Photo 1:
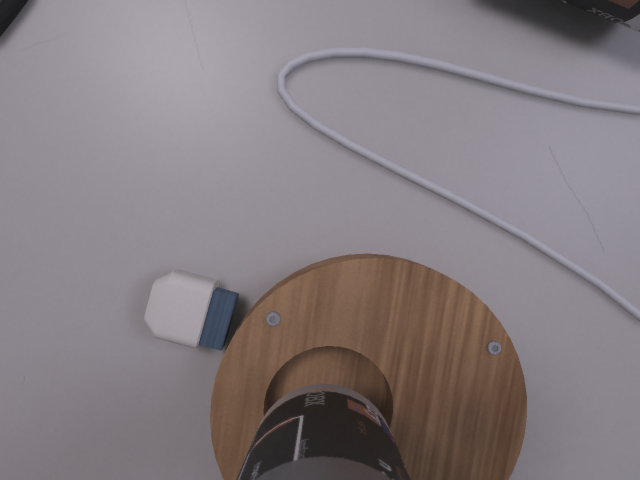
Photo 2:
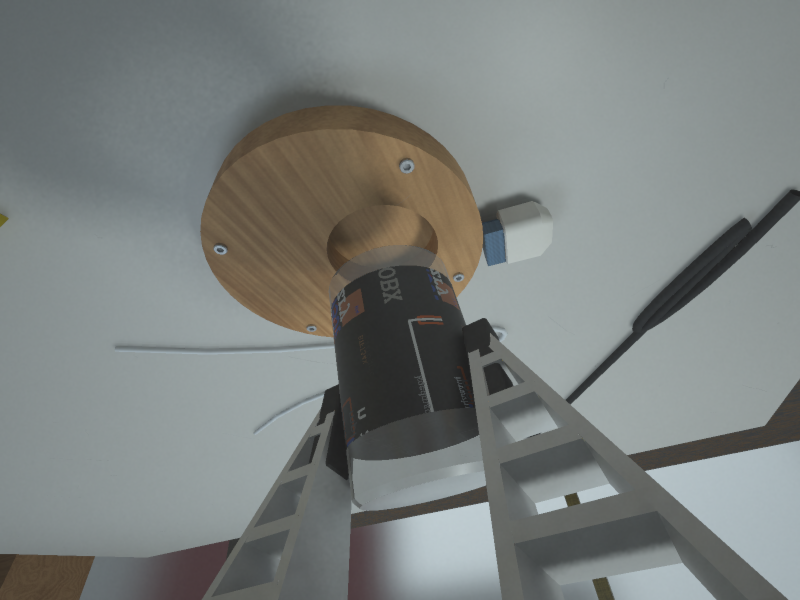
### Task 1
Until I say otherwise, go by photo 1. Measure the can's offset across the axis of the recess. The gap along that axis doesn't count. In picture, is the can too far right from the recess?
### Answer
No
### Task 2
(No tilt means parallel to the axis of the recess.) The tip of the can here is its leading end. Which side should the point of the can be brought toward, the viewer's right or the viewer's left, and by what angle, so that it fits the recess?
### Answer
The viewer's left, 2°
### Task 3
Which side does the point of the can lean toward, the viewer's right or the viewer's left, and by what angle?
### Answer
The viewer's right, 2°
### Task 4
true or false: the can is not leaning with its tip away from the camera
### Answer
false
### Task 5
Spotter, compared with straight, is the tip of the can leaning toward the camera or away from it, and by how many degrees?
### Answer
Away from the camera, 7°
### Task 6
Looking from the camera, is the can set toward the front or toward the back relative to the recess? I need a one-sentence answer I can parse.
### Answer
It is set toward the back.
